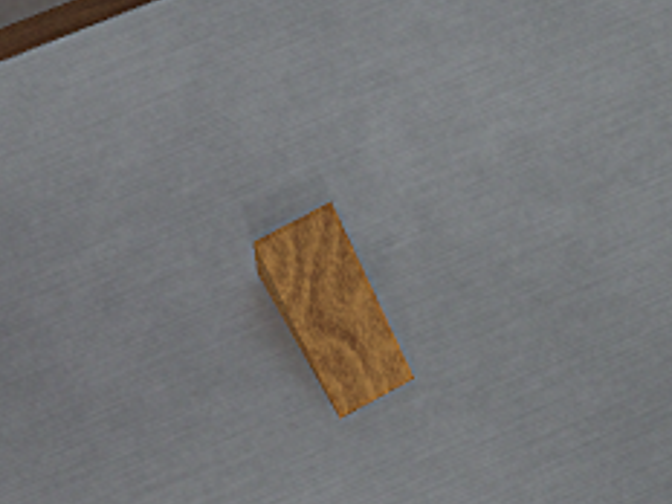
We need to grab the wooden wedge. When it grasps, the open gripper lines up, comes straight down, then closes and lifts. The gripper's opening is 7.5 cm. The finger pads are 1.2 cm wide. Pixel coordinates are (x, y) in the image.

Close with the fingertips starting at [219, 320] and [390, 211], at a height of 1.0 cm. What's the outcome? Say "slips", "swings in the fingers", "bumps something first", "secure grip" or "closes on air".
secure grip
